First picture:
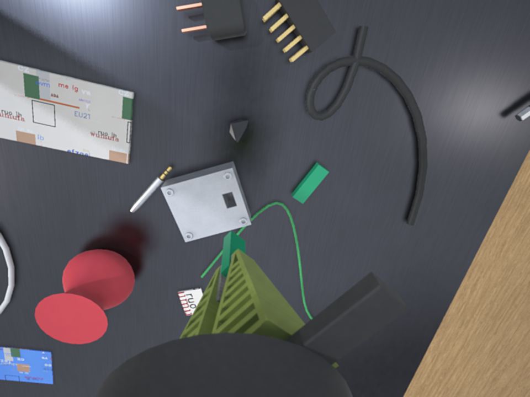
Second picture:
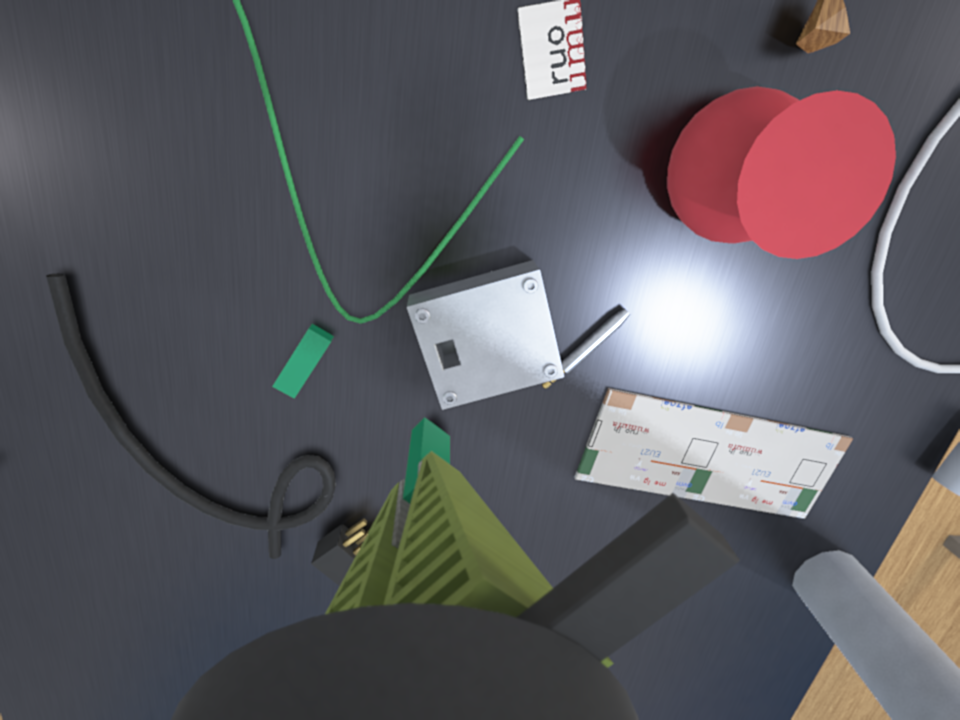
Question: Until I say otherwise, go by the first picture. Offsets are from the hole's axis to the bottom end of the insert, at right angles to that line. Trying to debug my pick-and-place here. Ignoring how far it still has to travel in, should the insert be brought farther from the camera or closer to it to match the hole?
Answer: Farther
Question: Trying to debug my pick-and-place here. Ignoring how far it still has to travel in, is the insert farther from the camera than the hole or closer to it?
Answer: Closer
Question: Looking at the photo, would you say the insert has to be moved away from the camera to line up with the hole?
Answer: Yes
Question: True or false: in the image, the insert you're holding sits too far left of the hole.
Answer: False
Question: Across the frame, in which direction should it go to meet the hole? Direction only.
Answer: left
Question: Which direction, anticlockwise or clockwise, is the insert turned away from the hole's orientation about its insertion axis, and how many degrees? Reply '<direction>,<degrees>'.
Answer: anticlockwise,32
